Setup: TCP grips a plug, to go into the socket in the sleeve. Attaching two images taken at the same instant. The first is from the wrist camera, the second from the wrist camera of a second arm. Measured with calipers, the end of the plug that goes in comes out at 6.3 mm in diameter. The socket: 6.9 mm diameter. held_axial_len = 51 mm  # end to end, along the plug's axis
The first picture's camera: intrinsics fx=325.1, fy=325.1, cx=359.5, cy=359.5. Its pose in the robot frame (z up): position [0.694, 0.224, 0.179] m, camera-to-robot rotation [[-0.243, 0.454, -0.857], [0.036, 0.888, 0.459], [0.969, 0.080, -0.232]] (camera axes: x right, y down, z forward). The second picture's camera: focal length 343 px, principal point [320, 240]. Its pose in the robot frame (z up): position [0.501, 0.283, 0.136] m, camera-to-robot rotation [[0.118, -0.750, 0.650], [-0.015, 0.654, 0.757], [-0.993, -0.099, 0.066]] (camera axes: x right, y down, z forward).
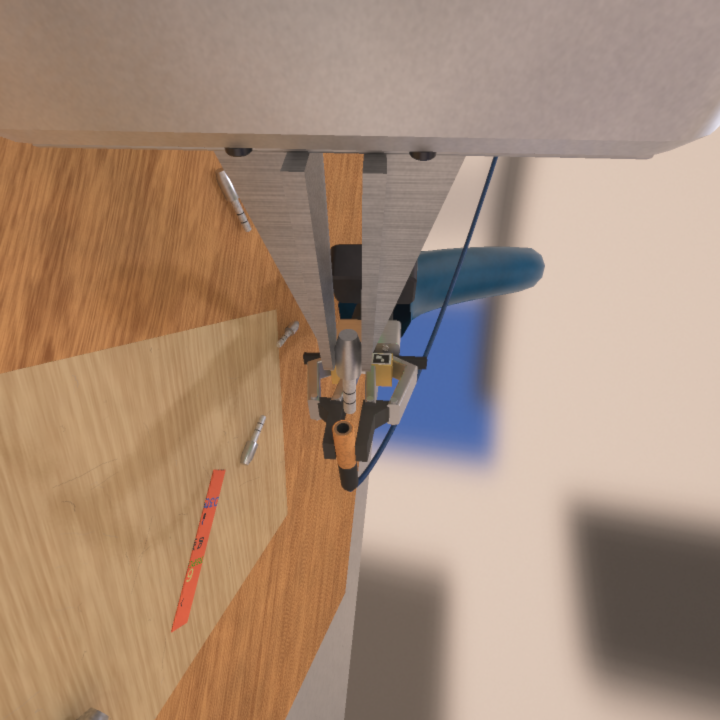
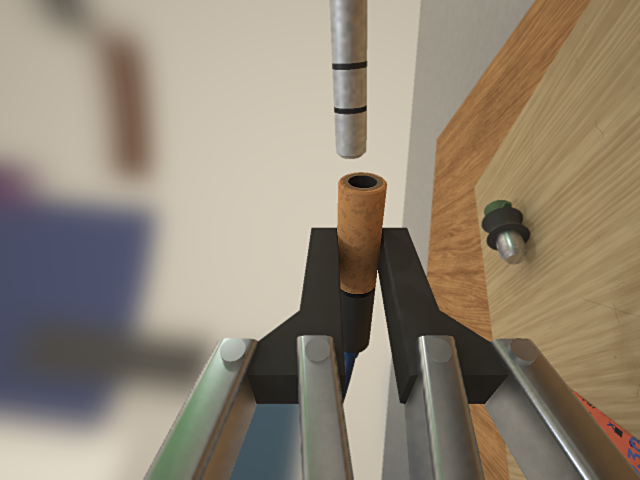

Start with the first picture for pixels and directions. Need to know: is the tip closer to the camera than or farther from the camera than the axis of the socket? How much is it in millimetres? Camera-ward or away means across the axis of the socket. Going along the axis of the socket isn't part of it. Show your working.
The first picture: tip at [349, 410], socket at [343, 428]
The second picture: tip at [351, 155], socket at [362, 181]
Let g be the gap along the axis, d the offset away from the first picture's camera, and s the offset to the right in the first picture
s ≈ 4.6 mm
In the first picture it looks 8.6 mm out along the axis: 0.6 g + 0.8 d - 0.02 s = 8.6
In the second picture it looks 5.2 mm out along the axis: 0.9 g - 0.4 d - 0.15 s = 5.2
Solving: g = 8.5 mm, d = 4.5 mm
So: farther, 4.5 mm
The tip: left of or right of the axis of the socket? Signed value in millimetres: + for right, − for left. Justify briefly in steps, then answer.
Tip at [349, 410], socket at [343, 428]
Gap along the axis ≈ 8.6 mm
Pushed straight in, it lands at [350, 420]
Its miss has a component of 8.6 px right
Scale that way ≈ 1.88 px/mm
Offset = 8.6 / 1.88 = 4.6 mm
So: 4.6
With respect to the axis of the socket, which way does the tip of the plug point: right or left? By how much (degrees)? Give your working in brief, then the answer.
Tip at [349, 410]
50 mm back along its center line: [348, 337]
If it were straight, that would be at [342, 333]
The difference has a component of 5.1 px right
At about 2.4 px/mm, that's 5.1 / 2.4 = 2.1 mm
Its rear end leans asin(2.1 / 50) = 2° that way, so its tip points left
So: left, 2°
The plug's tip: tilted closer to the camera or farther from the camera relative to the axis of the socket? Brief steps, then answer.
Tip at [349, 410]
50 mm back along its center line: [348, 337]
If it were straight, that would be at [342, 333]
The difference has a component of 4.7 px closer to the camera
At about 1.44 px/mm, that's 4.7 / 1.44 = 3.3 mm
Its rear end leans asin(3.3 / 50) = 4° that way, so its tip points farther from the camera
So: farther
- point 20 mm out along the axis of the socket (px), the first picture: [339, 403]
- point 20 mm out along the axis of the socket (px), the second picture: [368, 91]
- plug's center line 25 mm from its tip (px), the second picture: [348, 12]
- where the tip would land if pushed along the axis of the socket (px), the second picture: [349, 192]
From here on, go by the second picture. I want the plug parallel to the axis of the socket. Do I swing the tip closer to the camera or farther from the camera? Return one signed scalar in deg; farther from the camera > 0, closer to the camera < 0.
3
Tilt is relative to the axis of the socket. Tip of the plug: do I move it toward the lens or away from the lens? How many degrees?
Away from the lens, 3°
